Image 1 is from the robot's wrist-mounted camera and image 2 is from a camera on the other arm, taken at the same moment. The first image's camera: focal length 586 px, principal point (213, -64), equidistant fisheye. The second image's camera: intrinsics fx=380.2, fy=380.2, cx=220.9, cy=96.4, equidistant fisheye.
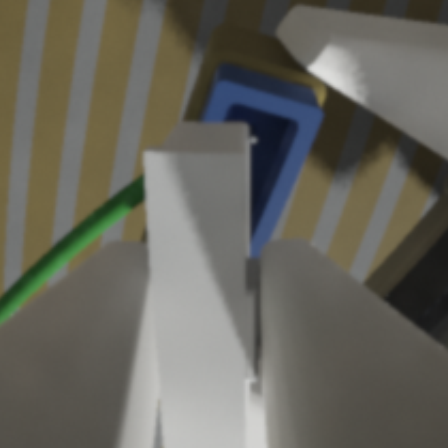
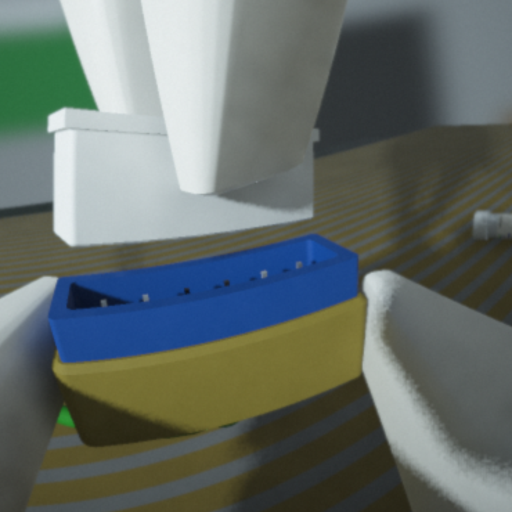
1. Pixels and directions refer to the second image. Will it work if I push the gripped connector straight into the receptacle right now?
Not yet. Tilt the gripped connector's tail end 6 degrees left and 8 degrees to the near side, pivoting on its leading end. Turn it 20 degrees clockwise, as seen from its tail end. Then slide it straight in.
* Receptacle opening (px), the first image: (215, 239)
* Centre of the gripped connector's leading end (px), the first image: (214, 271)
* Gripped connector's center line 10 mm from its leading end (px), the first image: (205, 313)
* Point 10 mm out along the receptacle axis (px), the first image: (213, 285)
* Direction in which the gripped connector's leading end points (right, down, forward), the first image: [0.11, 0.07, 0.99]
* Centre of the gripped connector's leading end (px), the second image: (201, 229)
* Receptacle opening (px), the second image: (205, 275)
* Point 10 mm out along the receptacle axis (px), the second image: (198, 211)
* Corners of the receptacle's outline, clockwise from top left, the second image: (70, 282), (310, 239), (340, 255), (65, 310)
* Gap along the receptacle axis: 7.3 mm
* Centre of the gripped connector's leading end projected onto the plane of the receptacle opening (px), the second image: (206, 276)
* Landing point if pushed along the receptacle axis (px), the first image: (216, 238)
